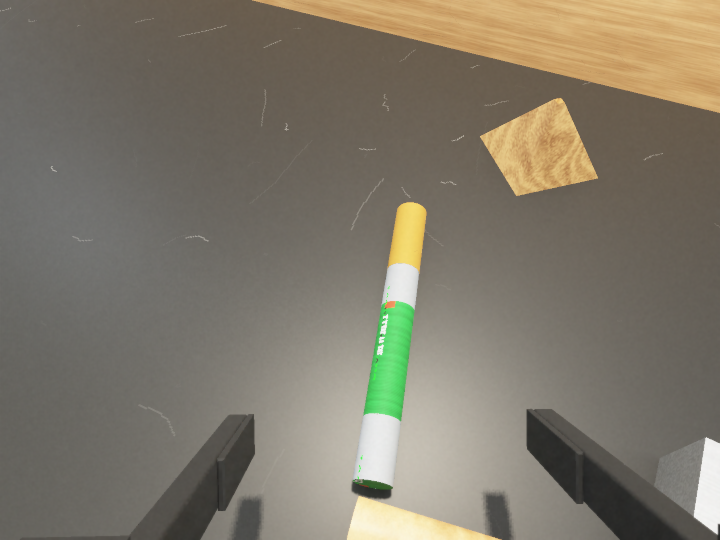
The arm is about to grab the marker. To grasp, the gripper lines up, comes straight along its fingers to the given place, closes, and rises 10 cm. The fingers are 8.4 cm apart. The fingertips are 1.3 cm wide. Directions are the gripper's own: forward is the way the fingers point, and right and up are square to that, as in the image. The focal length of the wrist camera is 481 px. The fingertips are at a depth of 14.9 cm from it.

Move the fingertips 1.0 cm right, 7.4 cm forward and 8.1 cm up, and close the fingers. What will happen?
The fingers miss it, and close on air.

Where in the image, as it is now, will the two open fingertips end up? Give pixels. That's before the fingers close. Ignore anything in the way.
(306, 200) and (489, 197)

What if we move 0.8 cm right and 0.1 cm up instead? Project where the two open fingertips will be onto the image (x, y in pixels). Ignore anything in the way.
(281, 431) and (552, 426)

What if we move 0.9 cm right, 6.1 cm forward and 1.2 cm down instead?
(304, 409) and (496, 406)

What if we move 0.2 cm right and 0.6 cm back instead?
(257, 442) and (540, 437)
